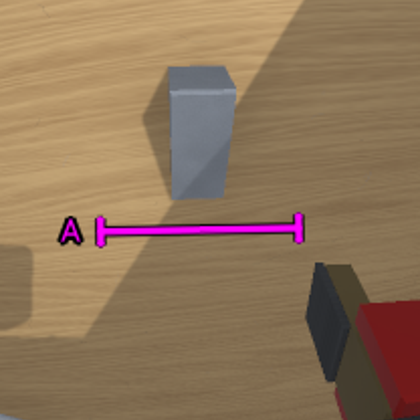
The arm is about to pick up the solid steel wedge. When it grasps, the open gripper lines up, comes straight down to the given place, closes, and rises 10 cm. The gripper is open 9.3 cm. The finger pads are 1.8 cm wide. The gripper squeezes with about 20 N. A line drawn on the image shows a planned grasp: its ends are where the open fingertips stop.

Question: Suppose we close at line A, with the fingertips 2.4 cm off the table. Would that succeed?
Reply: No.
